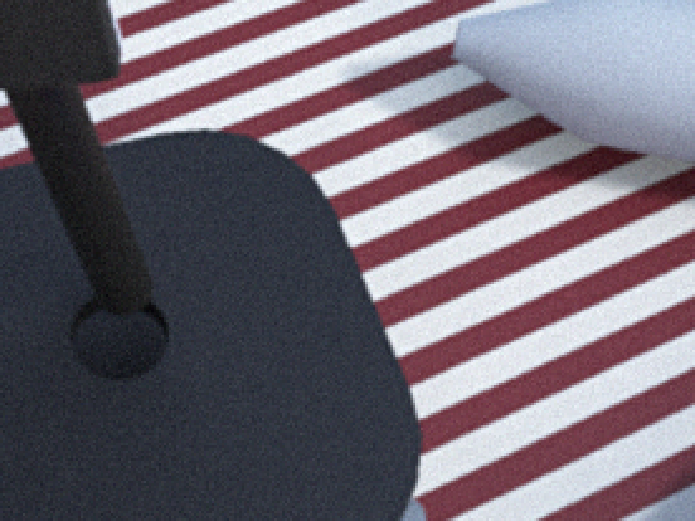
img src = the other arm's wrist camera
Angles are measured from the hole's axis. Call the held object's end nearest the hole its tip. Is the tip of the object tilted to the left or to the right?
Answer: The tip is tilted to the right.
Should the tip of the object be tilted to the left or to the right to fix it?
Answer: The tip should be tilted to the left.
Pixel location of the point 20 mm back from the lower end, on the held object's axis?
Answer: (89, 204)
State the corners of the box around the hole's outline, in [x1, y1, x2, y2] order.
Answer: [69, 291, 168, 379]
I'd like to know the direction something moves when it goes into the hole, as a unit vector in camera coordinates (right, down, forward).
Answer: [0.00, 0.63, 0.78]
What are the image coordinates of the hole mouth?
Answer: (119, 334)
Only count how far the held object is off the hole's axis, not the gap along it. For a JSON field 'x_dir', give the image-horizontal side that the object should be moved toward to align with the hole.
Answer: left
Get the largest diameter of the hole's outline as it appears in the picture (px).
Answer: 100
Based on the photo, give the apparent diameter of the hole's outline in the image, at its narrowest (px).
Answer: 89
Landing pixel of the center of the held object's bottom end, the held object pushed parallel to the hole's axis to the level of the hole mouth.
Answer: (124, 292)
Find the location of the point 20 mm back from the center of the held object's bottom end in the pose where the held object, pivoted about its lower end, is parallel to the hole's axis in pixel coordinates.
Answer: (122, 201)
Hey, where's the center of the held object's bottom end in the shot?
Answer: (124, 289)
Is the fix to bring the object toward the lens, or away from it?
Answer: Toward the lens, 6 mm.
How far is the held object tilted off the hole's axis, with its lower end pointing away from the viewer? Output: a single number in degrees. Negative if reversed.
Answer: 0
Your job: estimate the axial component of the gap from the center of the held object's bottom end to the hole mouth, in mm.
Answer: 1
